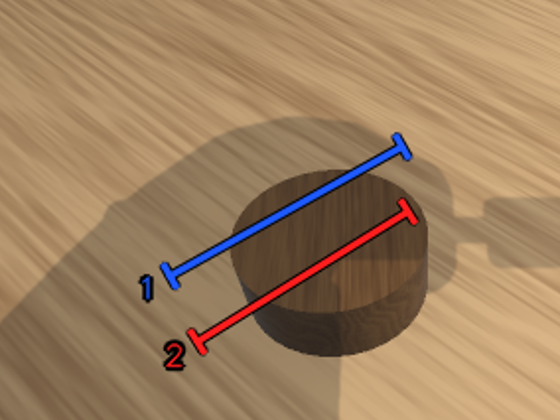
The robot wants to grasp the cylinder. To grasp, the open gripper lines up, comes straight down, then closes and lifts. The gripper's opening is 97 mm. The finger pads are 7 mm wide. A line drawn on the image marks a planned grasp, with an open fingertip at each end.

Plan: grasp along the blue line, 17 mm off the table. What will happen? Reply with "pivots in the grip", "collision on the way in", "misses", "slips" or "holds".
slips
